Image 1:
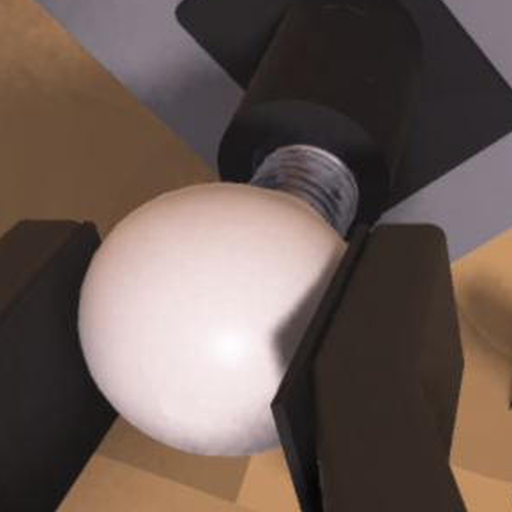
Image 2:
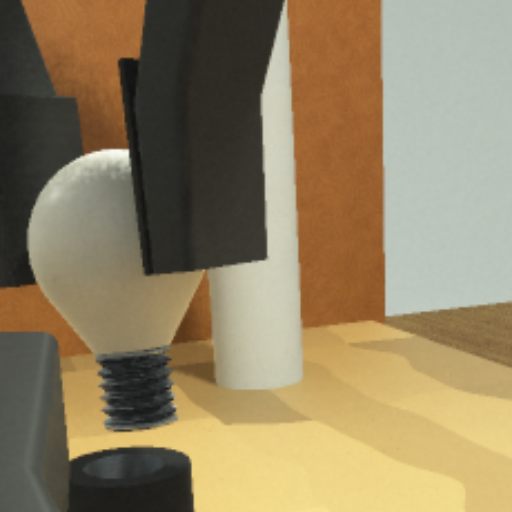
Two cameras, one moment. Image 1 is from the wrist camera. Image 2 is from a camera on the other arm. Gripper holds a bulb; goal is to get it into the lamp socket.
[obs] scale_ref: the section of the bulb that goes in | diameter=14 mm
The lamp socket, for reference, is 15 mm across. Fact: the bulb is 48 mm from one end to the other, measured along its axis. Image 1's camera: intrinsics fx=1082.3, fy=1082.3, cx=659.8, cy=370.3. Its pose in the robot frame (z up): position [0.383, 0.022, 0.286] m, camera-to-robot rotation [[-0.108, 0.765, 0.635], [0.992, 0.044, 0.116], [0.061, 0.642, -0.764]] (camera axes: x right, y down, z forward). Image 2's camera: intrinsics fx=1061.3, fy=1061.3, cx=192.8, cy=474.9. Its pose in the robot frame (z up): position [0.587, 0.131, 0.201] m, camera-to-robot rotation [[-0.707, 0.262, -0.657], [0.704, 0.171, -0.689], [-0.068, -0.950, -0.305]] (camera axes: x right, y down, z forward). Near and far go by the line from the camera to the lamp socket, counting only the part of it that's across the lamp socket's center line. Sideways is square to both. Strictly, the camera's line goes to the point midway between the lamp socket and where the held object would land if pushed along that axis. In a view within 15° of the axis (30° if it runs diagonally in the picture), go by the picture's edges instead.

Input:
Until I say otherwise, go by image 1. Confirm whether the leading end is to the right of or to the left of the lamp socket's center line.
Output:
right
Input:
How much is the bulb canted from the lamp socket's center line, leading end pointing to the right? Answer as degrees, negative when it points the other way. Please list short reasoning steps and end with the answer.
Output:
Leading end at (310, 187)
30 mm back along its center line: (238, 309)
If it were straight, that would be at (263, 317)
The difference has a component of 26.3 px to the left
At about 9.03 px/mm, that's 26.3 / 9.03 = 2.9 mm
Its back end leans asin(2.9 / 30) = 6° that way, so its leading end points to the right
=> 6
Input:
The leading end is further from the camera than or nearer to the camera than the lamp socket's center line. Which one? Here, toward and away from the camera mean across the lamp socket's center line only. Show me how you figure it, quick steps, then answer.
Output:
Image 1: leading end at (310, 187), lamp socket at (304, 176)
Image 2: leading end at (141, 424), lamp socket at (124, 465)
Let g be the gap along the axis, d the offset away from image 1's camera, and s the offset to the right in image 1
s ≈ 1.2 mm
In image 1 it looks 1.1 mm out along the axis: 0.54 g + 0.84 d - 0.01 s = 1.1
In image 2 it looks 7.2 mm out along the axis: 0.96 g - 0.09 d - 0.28 s = 7.2
Solving: g = 7.5 mm, d = -3.5 mm
=> nearer
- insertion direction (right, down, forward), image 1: [-0.06, -0.64, 0.76]
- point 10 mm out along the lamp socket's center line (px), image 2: (119, 412)
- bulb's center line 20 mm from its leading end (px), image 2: (127, 313)
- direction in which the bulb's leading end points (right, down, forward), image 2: [0.11, 0.97, 0.22]
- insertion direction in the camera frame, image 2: [0.07, 0.95, 0.31]
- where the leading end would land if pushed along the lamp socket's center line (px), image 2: (144, 463)
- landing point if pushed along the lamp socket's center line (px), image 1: (320, 160)
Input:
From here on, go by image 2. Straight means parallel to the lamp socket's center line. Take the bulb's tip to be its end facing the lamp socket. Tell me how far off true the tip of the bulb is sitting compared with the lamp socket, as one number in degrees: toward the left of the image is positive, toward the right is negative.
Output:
-2°
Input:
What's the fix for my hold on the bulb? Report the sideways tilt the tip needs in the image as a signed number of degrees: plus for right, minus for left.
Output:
-2°
